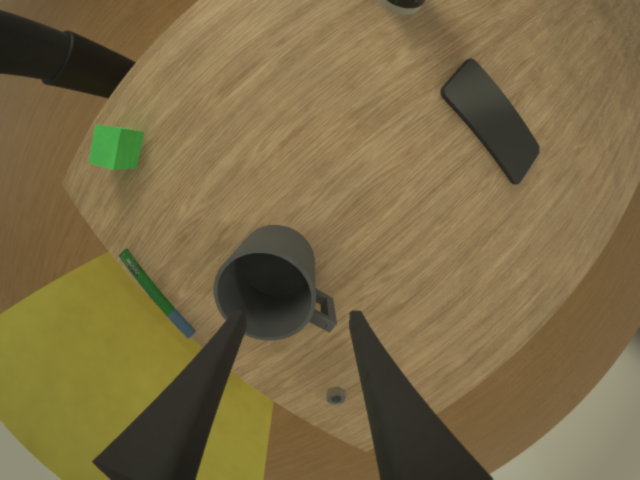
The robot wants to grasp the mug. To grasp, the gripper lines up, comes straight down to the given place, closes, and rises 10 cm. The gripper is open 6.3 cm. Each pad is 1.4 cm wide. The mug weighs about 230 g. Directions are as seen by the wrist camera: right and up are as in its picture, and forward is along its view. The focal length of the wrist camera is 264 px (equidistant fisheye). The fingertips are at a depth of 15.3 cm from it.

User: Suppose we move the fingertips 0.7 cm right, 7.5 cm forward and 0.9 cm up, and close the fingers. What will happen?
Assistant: It's held firmly, and lifts cleanly.

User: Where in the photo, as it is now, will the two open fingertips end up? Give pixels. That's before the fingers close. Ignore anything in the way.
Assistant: [275, 284] and [347, 284]

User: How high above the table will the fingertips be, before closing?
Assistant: 6.3 cm

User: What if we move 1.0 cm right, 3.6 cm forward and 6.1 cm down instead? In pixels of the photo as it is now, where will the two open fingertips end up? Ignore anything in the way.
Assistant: [275, 377] and [354, 376]

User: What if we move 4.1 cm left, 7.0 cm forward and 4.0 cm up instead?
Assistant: [222, 249] and [292, 249]

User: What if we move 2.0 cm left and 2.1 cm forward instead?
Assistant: [226, 308] and [316, 310]

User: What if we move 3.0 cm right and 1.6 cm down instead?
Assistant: [294, 345] and [395, 341]
